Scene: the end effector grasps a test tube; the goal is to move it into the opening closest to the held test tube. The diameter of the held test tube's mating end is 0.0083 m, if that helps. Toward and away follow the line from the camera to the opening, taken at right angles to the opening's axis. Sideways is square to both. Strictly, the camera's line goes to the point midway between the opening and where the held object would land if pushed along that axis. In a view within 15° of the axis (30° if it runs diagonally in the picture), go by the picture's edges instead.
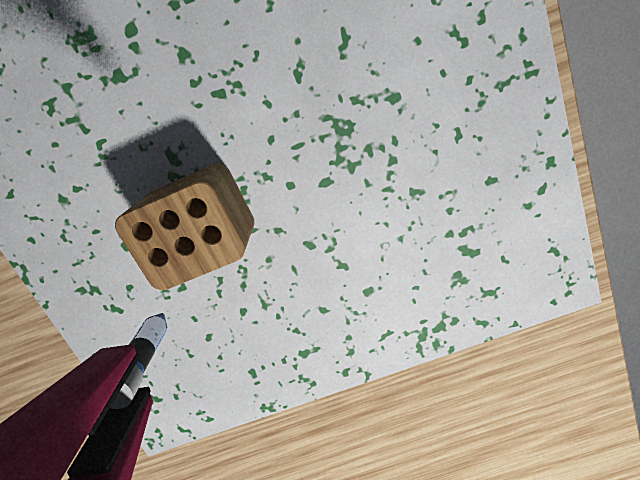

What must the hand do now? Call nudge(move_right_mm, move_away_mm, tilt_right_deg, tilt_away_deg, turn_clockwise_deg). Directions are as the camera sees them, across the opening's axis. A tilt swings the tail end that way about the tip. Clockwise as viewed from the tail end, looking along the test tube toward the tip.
nudge(0.4, 0.6, 0, 0, 0)
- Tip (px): (161, 315)
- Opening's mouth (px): (211, 234)
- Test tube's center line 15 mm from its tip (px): (148, 338)
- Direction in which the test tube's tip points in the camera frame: [-0.03, -0.36, 0.93]
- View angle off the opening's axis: 24 degrees
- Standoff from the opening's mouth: 86 mm
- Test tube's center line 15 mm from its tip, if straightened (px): (148, 338)
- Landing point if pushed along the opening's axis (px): (210, 233)
